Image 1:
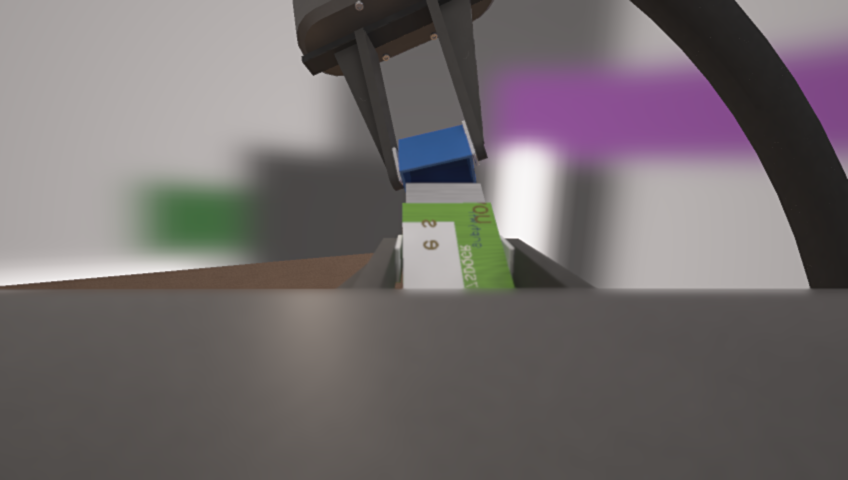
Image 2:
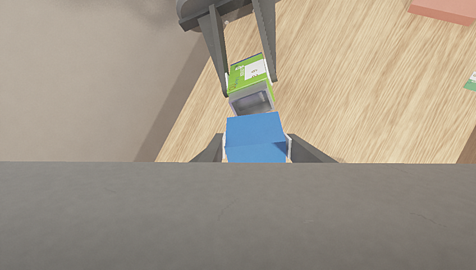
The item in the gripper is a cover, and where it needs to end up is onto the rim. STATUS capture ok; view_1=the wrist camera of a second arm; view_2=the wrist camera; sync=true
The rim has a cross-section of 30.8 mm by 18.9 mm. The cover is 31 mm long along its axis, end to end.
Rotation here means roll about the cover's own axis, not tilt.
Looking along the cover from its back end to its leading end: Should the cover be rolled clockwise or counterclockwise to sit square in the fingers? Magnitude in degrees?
8.6 degrees clockwise
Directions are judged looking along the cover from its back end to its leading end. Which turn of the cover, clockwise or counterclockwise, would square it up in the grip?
Clockwise
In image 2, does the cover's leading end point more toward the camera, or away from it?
Away
